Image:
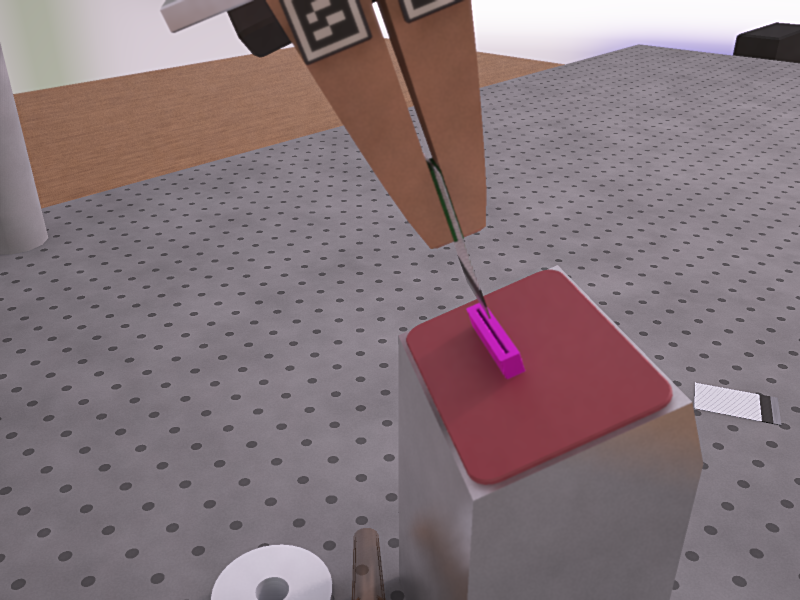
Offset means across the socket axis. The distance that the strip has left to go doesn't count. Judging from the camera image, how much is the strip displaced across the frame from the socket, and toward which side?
0.7 mm toward the left
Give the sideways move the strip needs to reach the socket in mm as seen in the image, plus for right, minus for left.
+0.7 mm
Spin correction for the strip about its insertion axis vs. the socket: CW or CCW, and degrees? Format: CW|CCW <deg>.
CCW 3
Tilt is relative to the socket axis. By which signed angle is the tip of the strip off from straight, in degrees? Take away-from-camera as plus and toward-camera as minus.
-5°
